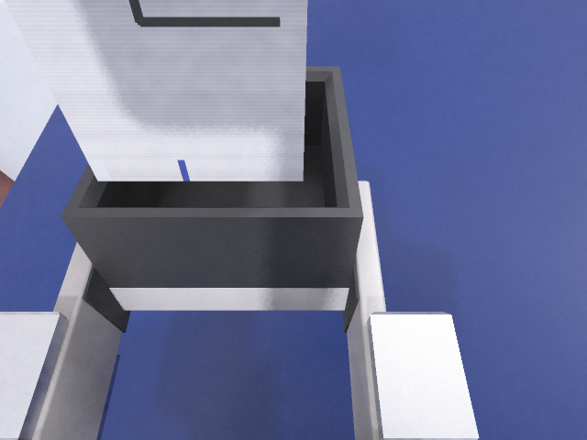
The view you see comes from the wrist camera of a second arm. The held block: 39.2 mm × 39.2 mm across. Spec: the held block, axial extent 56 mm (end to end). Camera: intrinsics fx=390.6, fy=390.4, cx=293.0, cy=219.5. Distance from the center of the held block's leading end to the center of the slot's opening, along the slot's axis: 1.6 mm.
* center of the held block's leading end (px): [214, 121]
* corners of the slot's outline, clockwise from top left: [151, 74], [325, 74], [338, 200], [92, 200]
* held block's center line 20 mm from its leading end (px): [197, 29]
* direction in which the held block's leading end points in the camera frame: [0.00, 0.66, 0.75]
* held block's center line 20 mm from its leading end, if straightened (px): [197, 29]
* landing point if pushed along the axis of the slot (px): [215, 127]

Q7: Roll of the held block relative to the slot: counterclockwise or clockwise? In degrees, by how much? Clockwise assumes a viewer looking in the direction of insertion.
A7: 0 degrees

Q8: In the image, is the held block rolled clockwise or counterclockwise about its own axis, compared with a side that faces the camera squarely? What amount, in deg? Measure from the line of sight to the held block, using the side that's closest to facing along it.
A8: clockwise, 13 degrees

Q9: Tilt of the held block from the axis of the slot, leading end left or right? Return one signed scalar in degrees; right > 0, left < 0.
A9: 0

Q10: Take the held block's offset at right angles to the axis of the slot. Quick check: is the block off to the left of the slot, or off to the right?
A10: It's off to the left.
